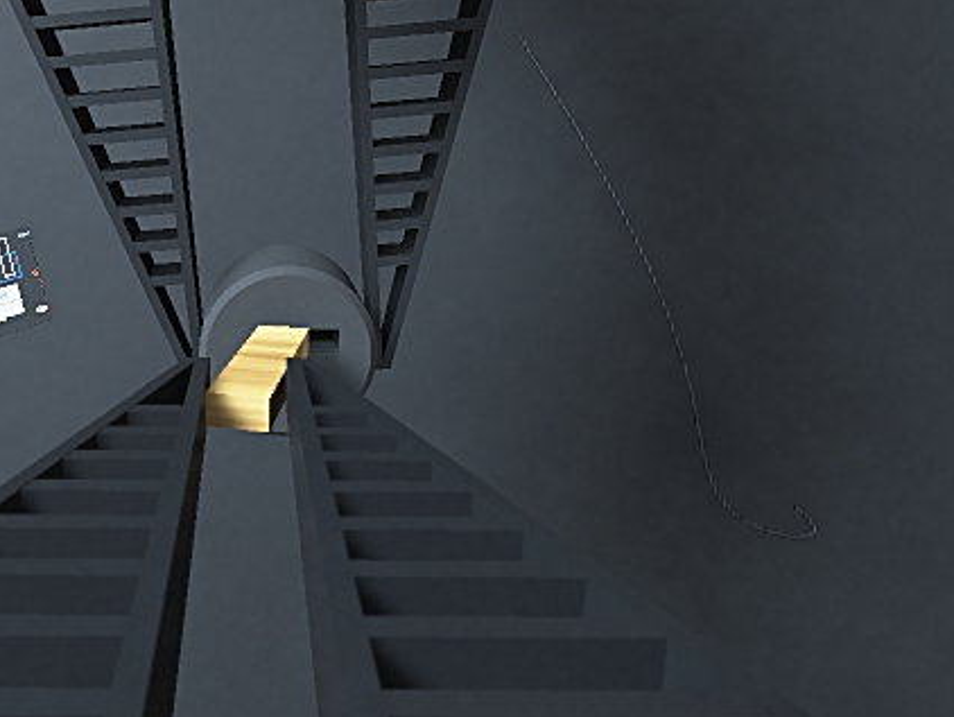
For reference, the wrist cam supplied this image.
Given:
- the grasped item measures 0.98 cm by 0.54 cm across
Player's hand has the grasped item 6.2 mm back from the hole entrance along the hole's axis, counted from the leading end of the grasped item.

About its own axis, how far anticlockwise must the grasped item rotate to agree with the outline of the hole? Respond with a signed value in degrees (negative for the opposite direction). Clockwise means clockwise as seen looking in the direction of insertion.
0
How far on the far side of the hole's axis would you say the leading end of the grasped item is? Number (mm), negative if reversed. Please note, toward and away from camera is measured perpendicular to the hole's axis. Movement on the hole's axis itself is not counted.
-3.8
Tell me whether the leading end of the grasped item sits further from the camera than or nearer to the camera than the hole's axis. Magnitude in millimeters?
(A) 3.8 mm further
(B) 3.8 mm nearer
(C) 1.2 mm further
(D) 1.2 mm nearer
B
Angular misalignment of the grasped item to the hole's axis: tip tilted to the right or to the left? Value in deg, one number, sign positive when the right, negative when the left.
+12
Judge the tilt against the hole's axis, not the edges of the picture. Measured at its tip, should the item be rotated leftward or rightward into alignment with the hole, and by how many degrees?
Leftward, 12°
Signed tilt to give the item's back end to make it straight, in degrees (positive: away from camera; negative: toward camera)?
+4°
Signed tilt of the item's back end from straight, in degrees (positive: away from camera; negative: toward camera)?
-4°
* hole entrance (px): [314, 342]
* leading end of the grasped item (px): [283, 340]
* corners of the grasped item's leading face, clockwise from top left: [259, 325], [308, 328], [308, 355], [259, 351]
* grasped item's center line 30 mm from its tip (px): [249, 392]
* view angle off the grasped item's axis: 19 degrees
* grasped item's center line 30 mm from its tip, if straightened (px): [291, 399]
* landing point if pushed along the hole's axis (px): [282, 330]
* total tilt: 13 degrees
